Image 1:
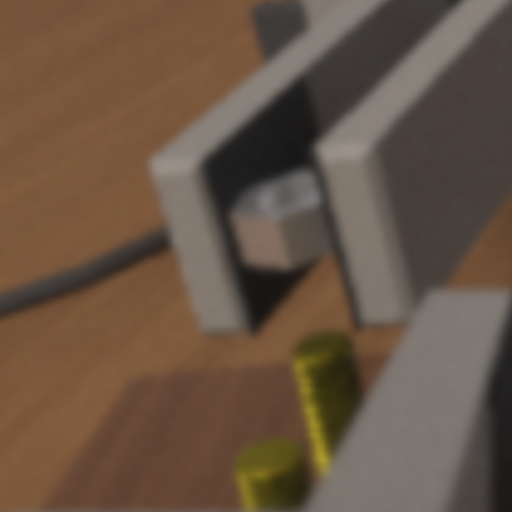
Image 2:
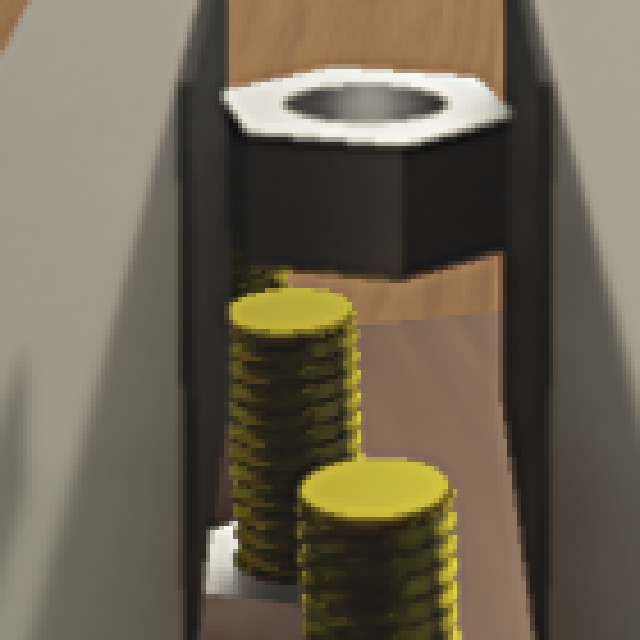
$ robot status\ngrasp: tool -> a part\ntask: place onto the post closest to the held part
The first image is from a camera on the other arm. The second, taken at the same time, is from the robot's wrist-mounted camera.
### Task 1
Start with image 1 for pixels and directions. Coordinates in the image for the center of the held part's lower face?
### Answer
(302, 244)
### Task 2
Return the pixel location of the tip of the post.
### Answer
(321, 343)
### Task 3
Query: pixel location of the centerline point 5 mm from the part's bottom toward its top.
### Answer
(292, 207)
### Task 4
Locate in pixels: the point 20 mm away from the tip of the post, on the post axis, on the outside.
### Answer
(288, 196)
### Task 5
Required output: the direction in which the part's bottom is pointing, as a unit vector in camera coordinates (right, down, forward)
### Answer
[0.17, 0.90, 0.40]
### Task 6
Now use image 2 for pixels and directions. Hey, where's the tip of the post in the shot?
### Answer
(374, 487)
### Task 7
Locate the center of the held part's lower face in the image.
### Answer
(366, 239)
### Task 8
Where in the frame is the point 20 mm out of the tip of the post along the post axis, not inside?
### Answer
(359, 98)
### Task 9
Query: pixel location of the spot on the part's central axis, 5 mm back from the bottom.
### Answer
(366, 139)
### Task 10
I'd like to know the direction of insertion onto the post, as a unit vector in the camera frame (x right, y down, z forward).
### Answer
[0.04, 0.98, 0.19]
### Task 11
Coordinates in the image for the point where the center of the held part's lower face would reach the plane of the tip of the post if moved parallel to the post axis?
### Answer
(376, 494)
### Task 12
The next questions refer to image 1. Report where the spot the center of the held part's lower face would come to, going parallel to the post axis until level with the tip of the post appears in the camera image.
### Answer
(324, 340)
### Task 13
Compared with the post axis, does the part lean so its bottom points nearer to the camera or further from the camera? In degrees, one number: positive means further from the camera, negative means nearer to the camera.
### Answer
0
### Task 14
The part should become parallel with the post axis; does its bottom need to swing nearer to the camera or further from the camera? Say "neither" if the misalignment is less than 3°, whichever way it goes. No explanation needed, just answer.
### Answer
neither
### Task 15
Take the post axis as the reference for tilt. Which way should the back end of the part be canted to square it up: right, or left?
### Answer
It should be canted right.
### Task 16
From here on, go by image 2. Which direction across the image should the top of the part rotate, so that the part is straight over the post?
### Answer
Left
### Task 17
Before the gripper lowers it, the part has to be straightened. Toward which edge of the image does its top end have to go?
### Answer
Left
